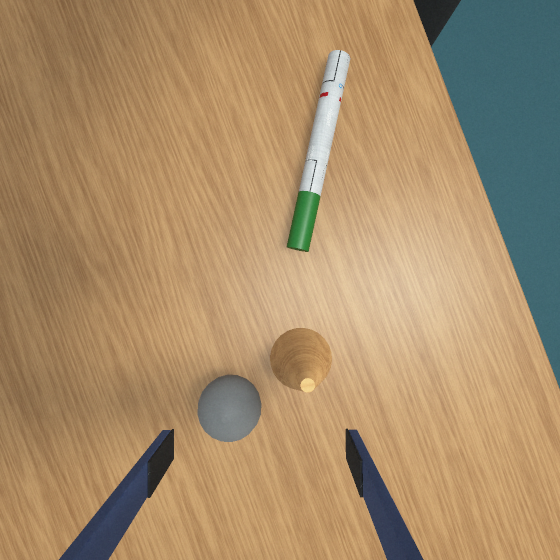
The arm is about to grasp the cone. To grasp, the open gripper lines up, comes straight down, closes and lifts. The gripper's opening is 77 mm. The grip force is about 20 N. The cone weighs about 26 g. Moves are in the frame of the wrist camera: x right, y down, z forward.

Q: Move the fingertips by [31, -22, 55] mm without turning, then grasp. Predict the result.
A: It's held firmly, and lifts cleanly.

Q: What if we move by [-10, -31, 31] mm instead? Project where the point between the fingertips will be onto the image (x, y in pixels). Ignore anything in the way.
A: [244, 359]

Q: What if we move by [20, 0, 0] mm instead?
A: [304, 443]

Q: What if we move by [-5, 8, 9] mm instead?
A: [249, 451]

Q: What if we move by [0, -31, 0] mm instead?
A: [259, 373]
